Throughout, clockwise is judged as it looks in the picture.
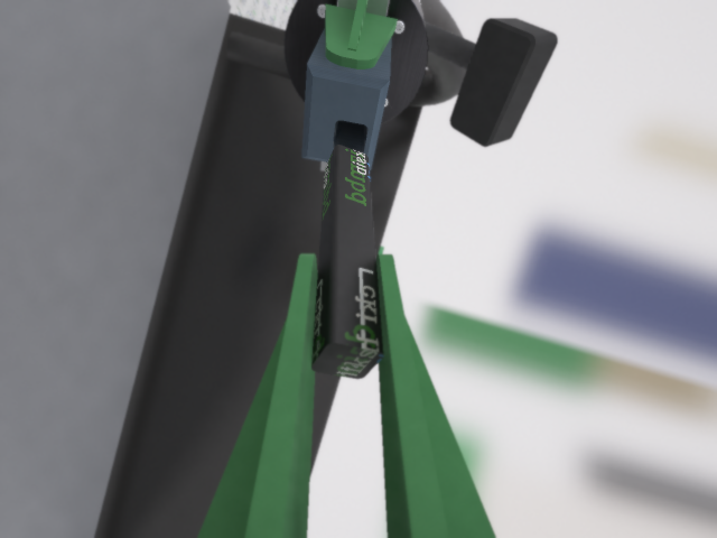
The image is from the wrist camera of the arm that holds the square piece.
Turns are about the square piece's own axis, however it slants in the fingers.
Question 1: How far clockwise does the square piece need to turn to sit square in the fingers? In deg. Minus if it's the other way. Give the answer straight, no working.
-22
